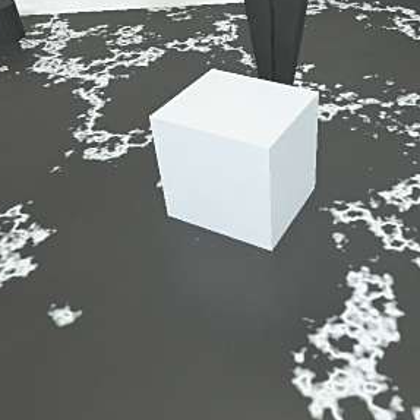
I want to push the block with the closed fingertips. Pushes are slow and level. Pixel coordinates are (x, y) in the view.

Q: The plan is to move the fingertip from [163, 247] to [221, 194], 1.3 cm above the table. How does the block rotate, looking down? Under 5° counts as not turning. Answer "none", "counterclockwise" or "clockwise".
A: none
